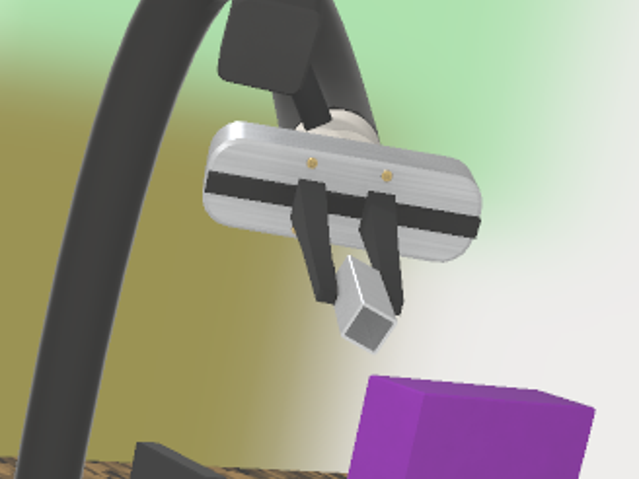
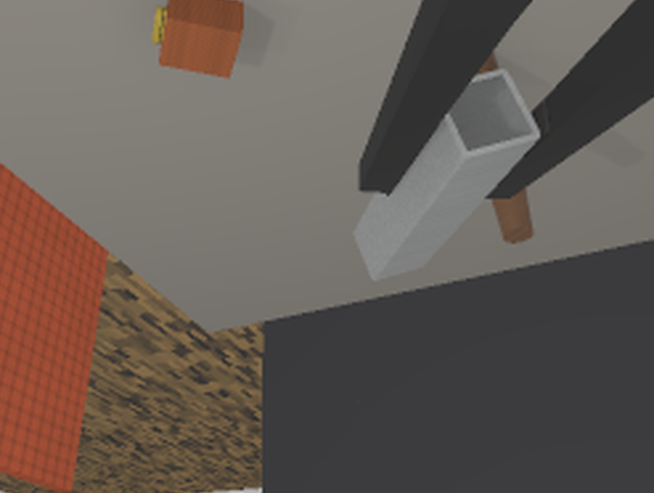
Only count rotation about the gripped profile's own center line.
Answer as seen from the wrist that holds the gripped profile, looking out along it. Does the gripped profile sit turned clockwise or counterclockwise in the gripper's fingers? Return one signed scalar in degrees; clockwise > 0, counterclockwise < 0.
-20
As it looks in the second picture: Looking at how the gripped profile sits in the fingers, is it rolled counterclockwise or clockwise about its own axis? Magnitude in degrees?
counterclockwise, 20 degrees
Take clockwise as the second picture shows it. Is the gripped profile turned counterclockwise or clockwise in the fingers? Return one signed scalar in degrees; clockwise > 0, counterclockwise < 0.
-20
